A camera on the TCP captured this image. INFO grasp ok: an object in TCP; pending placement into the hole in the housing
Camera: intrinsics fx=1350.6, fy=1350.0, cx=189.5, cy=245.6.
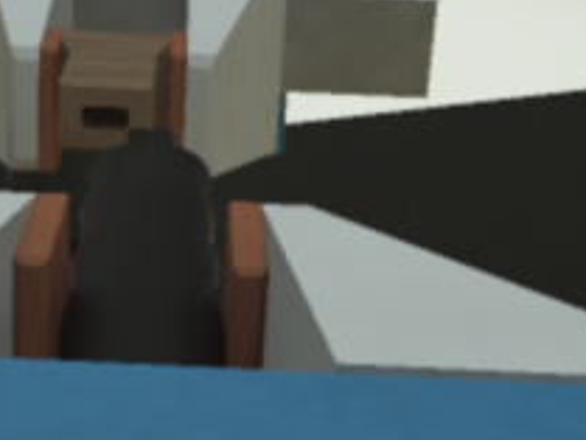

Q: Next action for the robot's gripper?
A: Shift the object 5 mm left. Then slide it straight in.

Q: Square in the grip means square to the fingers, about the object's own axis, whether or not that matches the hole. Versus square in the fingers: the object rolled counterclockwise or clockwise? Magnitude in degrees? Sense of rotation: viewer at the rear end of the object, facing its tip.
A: 0°

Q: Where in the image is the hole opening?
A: (104, 118)

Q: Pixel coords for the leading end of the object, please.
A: (151, 135)

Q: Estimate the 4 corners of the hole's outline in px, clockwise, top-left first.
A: (81, 105), (128, 107), (128, 130), (80, 128)

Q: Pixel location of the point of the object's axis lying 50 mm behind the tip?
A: (142, 320)

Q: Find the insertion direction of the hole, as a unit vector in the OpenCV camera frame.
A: [0.00, -0.34, 0.94]

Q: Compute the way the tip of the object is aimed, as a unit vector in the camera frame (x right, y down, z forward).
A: [-0.01, -0.35, 0.94]

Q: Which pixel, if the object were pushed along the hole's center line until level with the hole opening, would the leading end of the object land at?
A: (152, 120)

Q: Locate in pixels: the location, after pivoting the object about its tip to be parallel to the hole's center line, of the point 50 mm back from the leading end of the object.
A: (132, 313)

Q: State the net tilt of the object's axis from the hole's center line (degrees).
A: 1°
